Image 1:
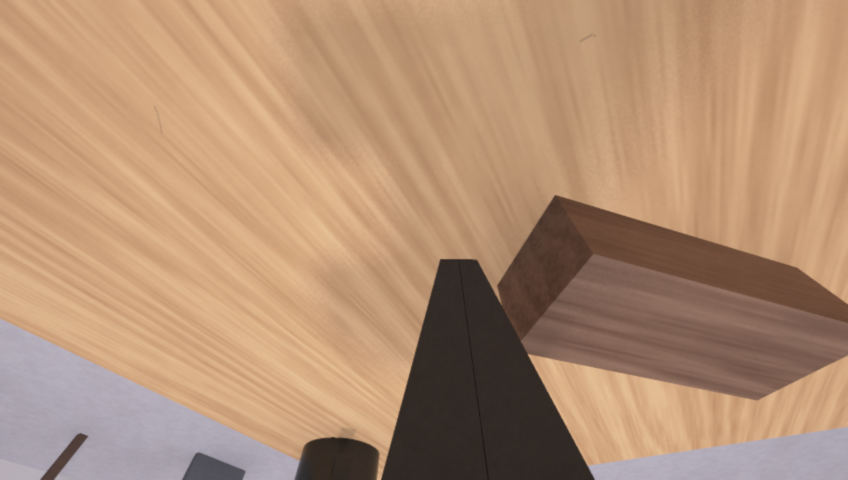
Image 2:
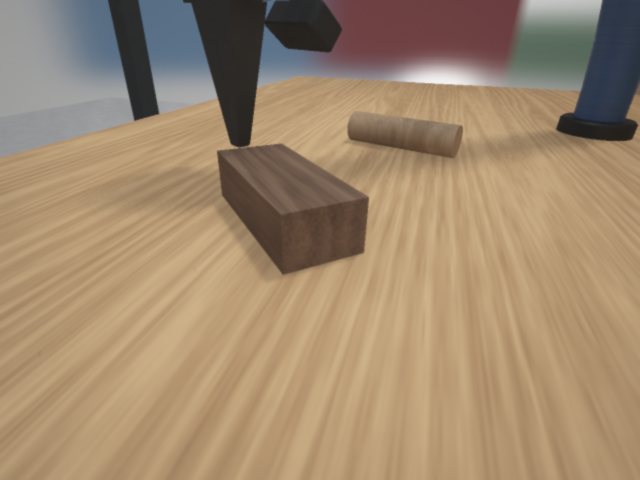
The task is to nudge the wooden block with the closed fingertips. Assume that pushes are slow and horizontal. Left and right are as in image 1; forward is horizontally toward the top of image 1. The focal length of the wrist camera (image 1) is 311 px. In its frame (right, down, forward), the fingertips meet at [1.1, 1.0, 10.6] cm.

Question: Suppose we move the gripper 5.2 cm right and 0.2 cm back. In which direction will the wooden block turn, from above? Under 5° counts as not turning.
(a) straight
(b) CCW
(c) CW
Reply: c

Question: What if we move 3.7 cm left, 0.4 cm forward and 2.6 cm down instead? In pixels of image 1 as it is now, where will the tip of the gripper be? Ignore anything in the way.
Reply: [360, 217]
